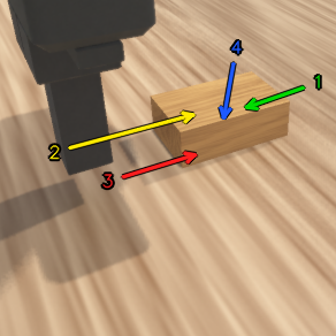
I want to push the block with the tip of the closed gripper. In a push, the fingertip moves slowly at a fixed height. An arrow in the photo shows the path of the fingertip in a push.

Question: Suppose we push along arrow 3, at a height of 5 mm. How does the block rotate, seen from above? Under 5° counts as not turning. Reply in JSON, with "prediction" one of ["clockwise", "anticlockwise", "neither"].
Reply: {"prediction": "anticlockwise"}
